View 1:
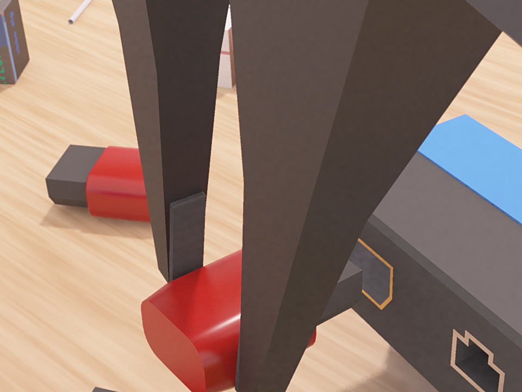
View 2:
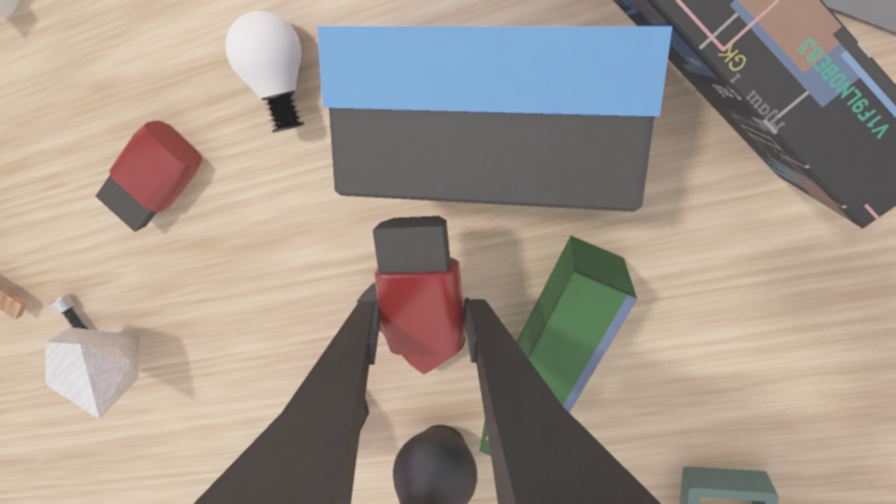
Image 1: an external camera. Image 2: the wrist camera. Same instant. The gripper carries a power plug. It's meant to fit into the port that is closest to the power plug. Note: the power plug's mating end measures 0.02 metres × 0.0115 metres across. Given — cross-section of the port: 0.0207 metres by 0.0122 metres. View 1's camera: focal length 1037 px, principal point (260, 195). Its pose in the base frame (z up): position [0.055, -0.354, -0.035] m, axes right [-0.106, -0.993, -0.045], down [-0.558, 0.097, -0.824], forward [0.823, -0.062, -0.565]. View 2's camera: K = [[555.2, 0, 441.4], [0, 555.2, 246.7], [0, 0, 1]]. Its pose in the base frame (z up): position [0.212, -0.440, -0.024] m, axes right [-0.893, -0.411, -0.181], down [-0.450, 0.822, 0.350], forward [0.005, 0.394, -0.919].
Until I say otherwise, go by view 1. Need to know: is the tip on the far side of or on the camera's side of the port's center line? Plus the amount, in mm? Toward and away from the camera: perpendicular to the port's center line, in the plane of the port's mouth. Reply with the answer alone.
4 mm to the camera's side
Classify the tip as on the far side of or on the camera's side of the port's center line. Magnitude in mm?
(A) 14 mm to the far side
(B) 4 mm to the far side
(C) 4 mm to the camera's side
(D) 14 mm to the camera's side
C
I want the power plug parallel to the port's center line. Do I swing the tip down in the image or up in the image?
Down
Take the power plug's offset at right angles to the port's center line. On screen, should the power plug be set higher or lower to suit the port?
lower
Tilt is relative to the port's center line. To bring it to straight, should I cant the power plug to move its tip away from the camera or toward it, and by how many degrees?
Tip toward the camera, 5°
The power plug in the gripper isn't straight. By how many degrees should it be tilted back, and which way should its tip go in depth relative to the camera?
5°, tip toward the camera
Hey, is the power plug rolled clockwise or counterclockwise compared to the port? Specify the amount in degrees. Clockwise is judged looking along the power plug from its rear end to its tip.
0°
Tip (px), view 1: (330, 269)
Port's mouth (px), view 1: (361, 265)
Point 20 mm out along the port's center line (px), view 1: (282, 299)
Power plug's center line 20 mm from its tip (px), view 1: (253, 307)
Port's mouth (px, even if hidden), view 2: (408, 186)
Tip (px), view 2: (411, 221)
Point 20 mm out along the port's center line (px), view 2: (409, 251)
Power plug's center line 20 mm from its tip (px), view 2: (419, 286)
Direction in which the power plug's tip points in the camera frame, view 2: [-0.10, -0.94, -0.32]
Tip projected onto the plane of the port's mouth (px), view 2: (411, 190)
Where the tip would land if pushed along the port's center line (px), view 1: (366, 254)
